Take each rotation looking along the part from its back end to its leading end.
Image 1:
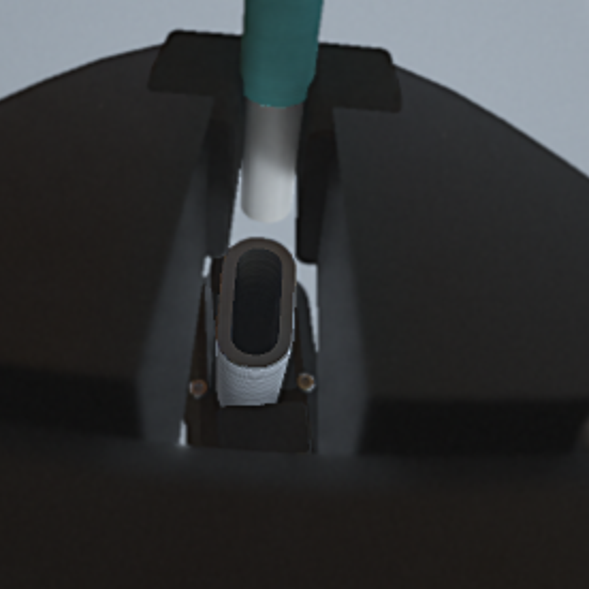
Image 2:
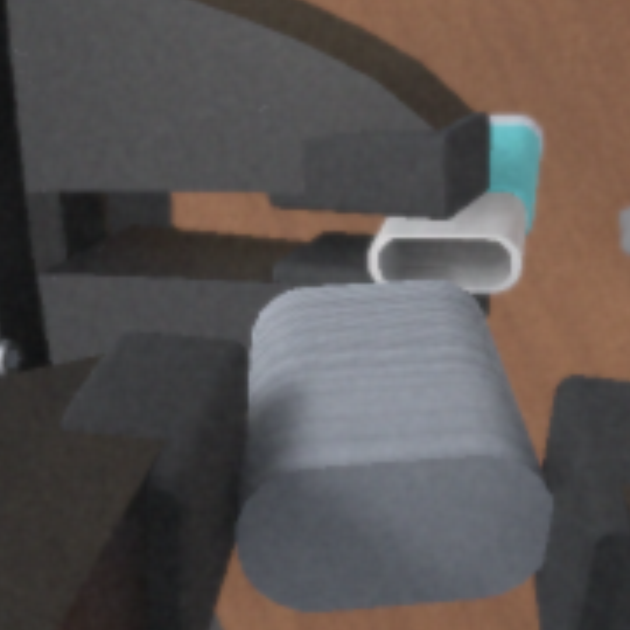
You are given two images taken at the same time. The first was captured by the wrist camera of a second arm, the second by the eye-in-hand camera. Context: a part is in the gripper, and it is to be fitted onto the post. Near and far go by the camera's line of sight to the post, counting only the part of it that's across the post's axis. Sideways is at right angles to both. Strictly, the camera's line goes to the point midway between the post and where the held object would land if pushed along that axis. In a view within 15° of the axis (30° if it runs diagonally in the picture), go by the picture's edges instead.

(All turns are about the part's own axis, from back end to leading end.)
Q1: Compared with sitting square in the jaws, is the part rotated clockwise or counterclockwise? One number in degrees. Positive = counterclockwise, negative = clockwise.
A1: 8

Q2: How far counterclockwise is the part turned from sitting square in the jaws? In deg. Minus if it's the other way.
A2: 8
